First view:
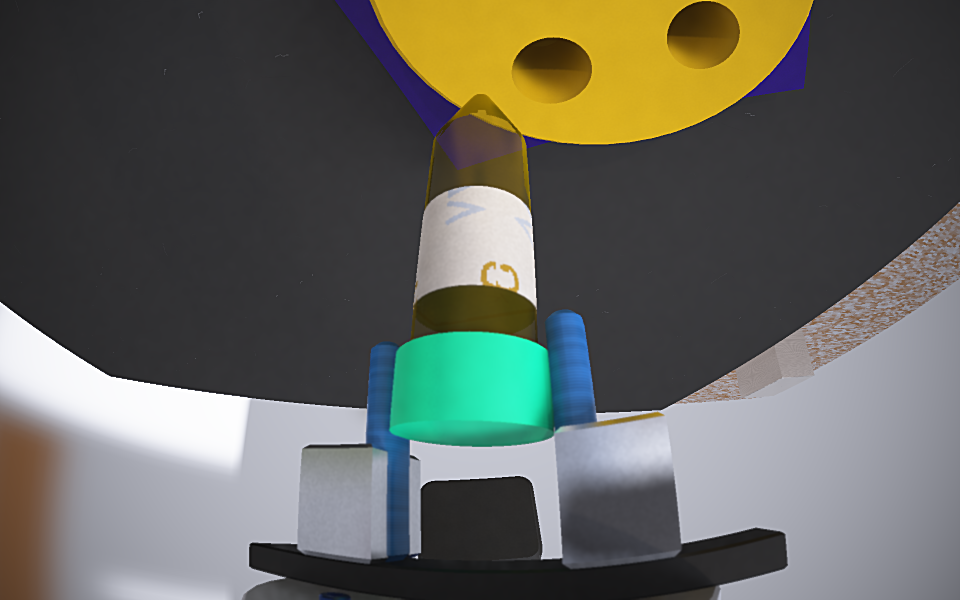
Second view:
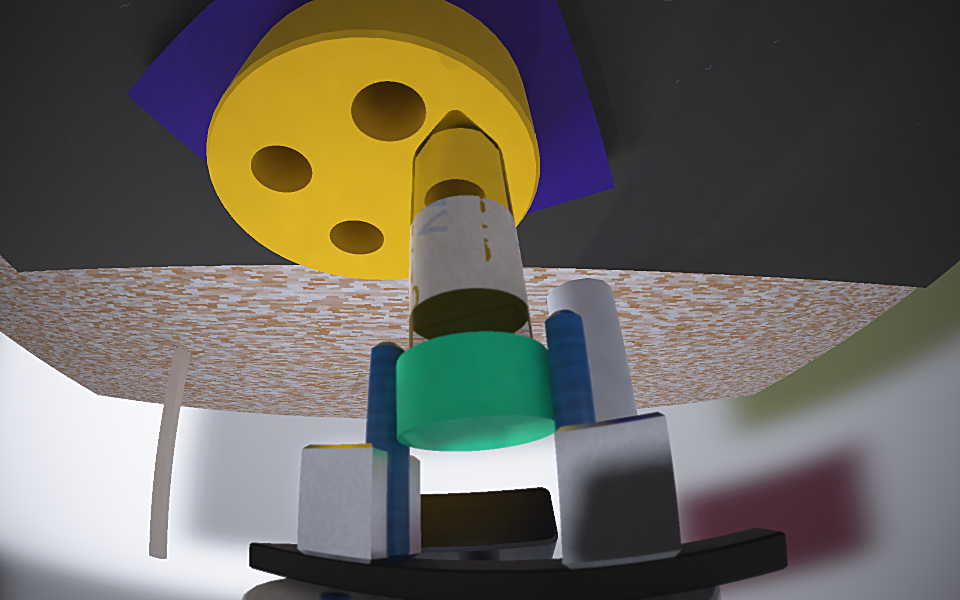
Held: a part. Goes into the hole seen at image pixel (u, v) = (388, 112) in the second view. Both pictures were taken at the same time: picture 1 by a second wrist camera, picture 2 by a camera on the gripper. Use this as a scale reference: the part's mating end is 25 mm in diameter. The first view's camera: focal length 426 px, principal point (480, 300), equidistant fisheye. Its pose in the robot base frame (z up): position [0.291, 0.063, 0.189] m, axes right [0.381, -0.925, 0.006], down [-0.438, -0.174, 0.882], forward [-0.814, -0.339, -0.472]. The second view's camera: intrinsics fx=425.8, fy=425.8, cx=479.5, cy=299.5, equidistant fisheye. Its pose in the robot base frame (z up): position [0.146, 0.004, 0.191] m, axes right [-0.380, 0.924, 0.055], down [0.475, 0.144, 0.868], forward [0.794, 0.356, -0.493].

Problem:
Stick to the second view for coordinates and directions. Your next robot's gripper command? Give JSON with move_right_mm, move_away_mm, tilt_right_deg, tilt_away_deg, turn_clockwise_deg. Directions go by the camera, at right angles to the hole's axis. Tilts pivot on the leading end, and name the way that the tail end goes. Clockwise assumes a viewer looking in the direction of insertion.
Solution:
{"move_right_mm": -21.7, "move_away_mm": 7.9, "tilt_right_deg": -1, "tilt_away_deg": 1, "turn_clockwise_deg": 0}

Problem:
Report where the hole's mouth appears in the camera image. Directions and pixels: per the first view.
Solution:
(552, 72)

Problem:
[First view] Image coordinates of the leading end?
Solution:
(480, 101)

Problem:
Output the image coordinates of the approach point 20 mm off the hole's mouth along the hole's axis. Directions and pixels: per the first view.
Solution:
(561, 107)

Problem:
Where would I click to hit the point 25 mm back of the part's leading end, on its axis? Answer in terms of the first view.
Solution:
(479, 157)

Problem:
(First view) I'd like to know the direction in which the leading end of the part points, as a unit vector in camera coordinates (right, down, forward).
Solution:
[0.02, -0.89, 0.46]

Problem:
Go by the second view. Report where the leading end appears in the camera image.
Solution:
(454, 117)

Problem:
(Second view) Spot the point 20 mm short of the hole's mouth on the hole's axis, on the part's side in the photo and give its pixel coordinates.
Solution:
(382, 149)

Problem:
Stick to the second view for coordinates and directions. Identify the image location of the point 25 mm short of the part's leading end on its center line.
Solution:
(458, 170)

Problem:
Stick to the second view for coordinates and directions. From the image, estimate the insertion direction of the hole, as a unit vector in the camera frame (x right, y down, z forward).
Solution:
[-0.05, -0.87, 0.49]

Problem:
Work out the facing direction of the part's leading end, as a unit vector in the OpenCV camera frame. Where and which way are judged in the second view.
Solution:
[-0.08, -0.86, 0.50]

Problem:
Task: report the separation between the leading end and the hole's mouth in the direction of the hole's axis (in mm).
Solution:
12

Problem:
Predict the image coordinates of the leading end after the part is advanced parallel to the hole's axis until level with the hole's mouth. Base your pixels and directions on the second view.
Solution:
(454, 97)

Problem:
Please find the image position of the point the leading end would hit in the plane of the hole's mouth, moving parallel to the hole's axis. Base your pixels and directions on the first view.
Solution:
(480, 81)
